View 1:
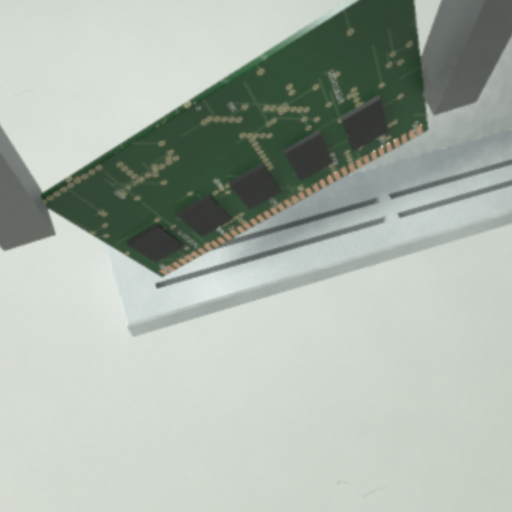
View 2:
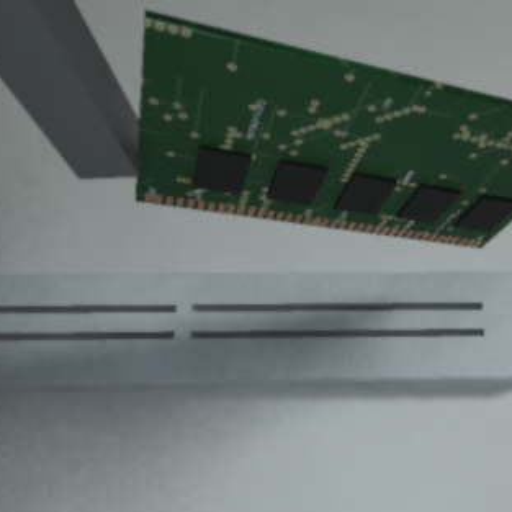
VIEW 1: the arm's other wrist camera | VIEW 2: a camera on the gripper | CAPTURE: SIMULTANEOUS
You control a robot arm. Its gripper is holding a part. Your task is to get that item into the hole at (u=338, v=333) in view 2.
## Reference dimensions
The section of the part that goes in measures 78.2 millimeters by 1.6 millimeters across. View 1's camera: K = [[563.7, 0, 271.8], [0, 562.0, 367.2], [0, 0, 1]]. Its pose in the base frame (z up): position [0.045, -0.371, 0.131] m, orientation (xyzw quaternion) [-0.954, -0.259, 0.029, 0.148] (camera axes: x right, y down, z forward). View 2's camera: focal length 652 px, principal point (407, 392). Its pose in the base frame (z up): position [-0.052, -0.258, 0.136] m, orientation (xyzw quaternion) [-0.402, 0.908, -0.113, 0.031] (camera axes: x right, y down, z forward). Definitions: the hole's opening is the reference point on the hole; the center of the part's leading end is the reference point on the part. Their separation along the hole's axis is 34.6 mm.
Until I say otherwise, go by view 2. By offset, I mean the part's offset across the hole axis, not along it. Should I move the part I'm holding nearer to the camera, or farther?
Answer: I should move it nearer.
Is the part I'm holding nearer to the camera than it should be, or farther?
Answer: It's farther than it should be.
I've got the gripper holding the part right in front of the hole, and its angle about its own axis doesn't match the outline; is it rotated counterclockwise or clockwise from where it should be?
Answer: It's rotated 3° counterclockwise from where it should be.
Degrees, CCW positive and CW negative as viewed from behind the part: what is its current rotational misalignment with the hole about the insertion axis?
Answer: 3°
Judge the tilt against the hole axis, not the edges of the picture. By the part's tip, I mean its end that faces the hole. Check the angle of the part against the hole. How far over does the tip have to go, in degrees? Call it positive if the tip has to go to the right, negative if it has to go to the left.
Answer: +21°
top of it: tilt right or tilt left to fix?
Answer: left
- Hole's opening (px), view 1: (266, 231)
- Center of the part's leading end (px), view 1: (286, 206)
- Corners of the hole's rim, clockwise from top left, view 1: (152, 261), (374, 198), (376, 203), (154, 267)
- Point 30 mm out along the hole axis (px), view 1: (268, 174)
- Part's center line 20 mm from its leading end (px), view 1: (260, 169)
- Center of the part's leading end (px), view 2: (326, 224)
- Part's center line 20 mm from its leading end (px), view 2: (355, 176)
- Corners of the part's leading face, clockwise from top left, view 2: (145, 195), (473, 242), (474, 248), (144, 203)
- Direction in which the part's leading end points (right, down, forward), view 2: [-0.39, 0.24, 0.89]
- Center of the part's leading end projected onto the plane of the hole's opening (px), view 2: (337, 285)
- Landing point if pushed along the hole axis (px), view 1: (281, 268)
